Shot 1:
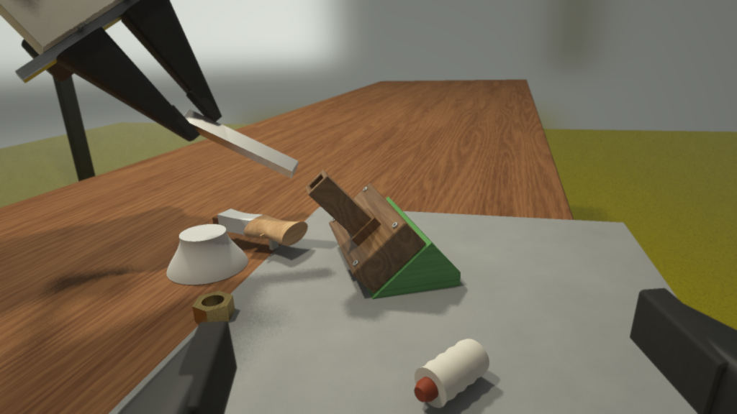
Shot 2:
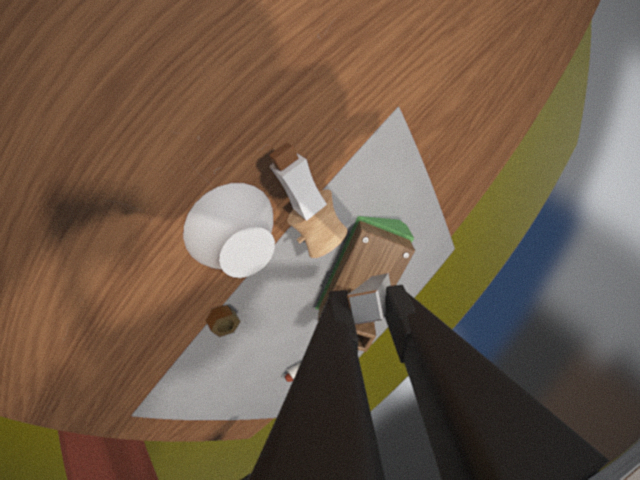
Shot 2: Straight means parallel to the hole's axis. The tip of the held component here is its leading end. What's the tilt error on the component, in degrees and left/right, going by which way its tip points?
7° right
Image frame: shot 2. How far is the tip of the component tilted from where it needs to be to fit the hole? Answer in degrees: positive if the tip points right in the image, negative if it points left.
+7°
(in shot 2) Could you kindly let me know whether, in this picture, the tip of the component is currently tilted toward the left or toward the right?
The tip is tilted toward the right.
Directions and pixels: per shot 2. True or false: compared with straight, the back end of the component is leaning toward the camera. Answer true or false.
true
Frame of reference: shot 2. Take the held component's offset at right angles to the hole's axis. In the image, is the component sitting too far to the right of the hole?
Yes
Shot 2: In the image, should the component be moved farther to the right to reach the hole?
No
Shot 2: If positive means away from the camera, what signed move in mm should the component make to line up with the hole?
+44.4 mm
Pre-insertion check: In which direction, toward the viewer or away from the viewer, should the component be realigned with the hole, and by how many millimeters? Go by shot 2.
Away from the viewer, 44.4 mm
